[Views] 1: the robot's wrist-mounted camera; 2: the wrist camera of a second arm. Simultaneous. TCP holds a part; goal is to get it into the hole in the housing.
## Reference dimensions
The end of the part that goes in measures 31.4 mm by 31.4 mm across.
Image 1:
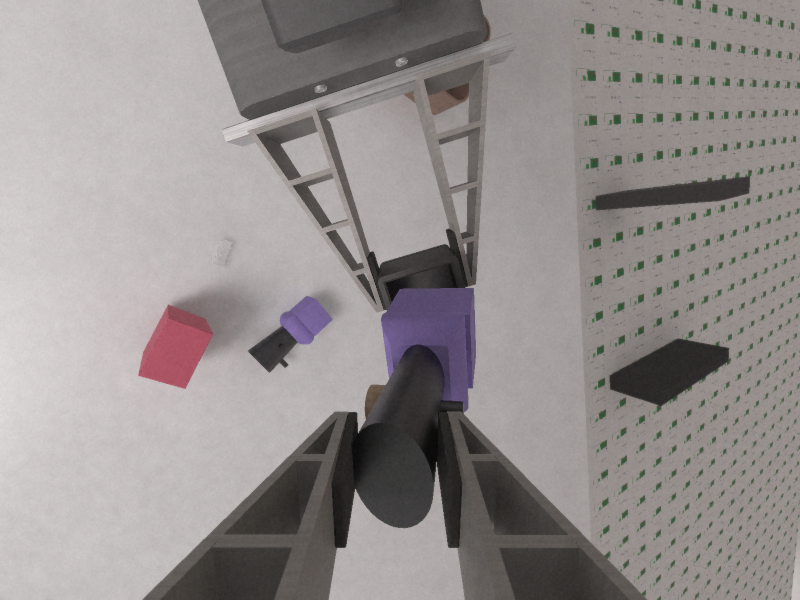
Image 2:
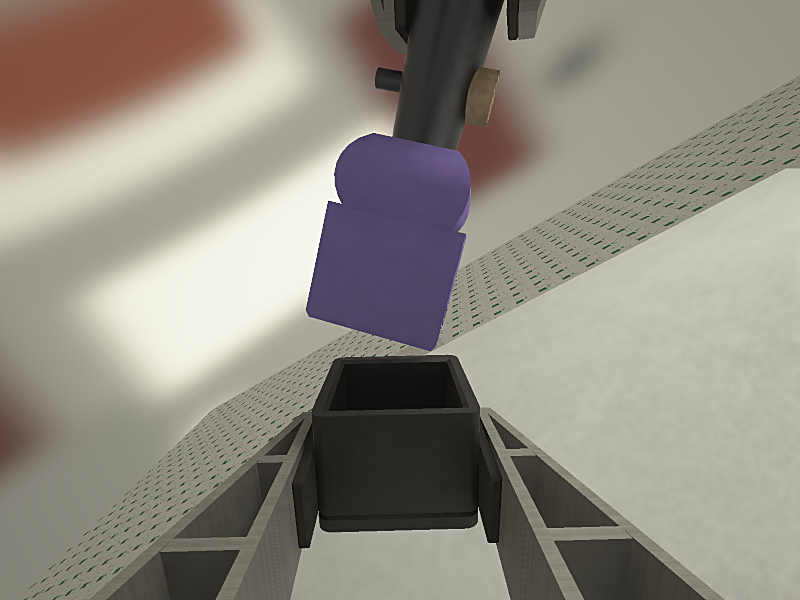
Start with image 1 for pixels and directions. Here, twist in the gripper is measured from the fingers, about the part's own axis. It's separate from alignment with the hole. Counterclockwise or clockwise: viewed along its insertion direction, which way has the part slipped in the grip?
It has slipped counterclockwise in the grip.
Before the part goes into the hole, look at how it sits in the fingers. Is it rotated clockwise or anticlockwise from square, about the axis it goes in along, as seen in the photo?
It's rotated anticlockwise from square.
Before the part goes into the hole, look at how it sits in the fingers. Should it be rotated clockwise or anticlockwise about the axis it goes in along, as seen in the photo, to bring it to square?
It should be rotated clockwise.
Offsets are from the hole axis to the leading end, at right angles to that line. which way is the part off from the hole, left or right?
right
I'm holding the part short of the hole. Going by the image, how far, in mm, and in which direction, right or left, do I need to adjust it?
3.3 mm, left
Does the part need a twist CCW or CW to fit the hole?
It needs an 11° twist CCW.
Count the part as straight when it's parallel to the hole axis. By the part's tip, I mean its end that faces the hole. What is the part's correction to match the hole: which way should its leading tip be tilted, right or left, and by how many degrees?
Left, 15 degrees
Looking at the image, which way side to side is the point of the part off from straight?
Right
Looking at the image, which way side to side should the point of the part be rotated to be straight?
Left
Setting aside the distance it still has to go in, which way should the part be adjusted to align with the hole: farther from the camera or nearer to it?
Nearer
